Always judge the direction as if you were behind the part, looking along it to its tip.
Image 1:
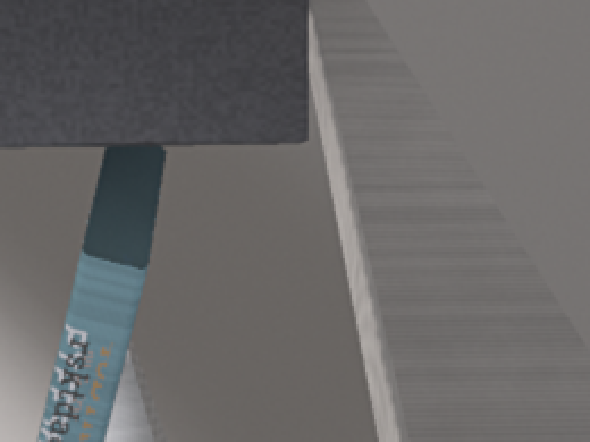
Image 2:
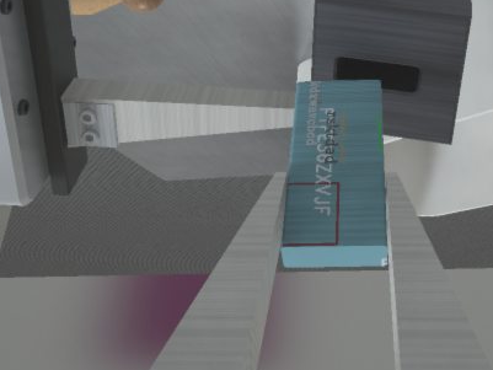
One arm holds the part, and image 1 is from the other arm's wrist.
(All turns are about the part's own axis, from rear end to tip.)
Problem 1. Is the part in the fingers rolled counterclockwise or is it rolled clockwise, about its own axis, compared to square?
counterclockwise
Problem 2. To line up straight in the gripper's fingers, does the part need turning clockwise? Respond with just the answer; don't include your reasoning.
yes
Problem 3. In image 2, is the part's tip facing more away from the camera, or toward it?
away
